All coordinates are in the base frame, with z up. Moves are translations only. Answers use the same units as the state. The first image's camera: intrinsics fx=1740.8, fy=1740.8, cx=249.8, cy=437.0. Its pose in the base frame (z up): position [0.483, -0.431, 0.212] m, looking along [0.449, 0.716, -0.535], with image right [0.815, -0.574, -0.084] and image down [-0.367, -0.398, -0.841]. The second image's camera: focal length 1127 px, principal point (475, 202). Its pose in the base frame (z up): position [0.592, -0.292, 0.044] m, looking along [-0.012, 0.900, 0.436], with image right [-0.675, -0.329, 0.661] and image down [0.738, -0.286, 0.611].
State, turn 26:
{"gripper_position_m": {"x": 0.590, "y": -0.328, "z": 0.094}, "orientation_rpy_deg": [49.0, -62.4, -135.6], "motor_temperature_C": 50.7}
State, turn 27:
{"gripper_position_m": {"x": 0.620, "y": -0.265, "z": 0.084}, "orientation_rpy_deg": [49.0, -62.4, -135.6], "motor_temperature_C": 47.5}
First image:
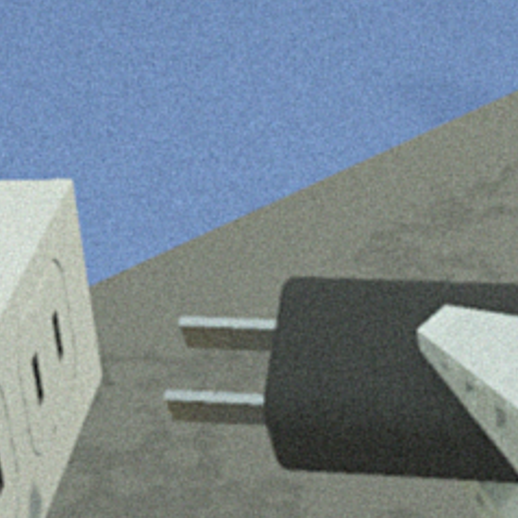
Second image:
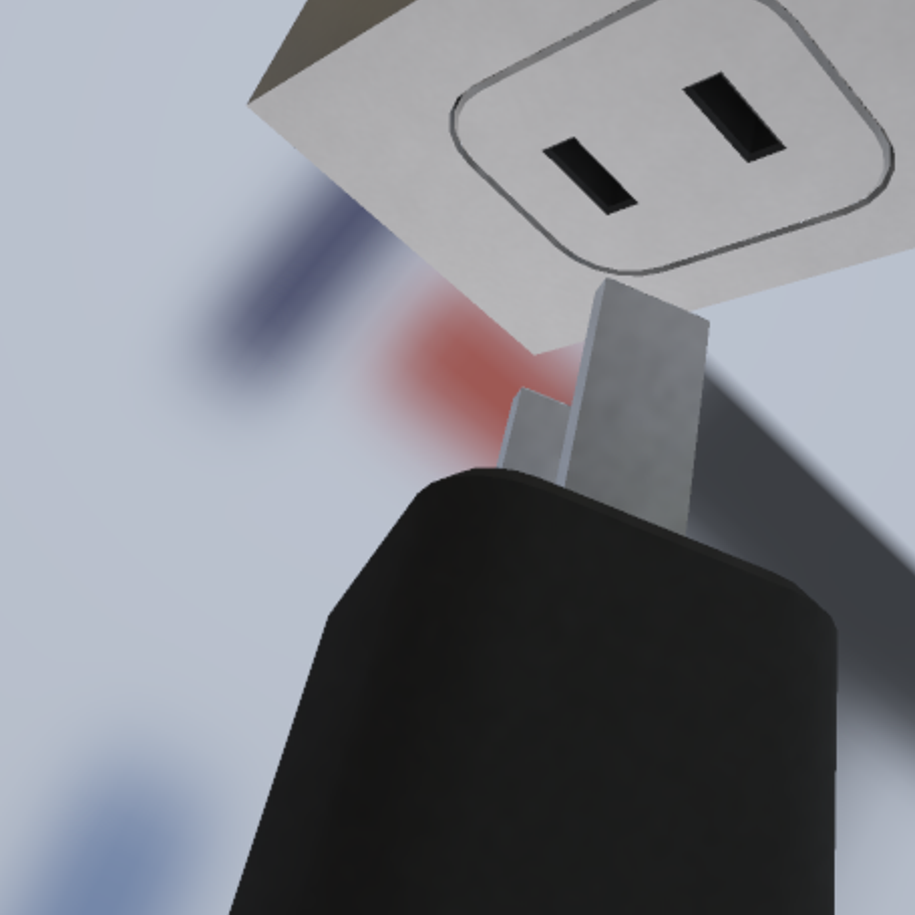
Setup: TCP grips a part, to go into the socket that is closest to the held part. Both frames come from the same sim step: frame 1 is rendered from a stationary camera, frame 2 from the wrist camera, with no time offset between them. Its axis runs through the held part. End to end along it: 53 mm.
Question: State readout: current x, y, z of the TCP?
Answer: {"x": 0.620, "y": -0.265, "z": 0.084}
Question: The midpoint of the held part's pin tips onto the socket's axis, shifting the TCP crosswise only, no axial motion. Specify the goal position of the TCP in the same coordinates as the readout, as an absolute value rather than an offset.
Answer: {"x": 0.621, "y": -0.264, "z": 0.085}
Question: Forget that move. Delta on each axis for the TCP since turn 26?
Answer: {"x": 0.030, "y": 0.063, "z": -0.010}
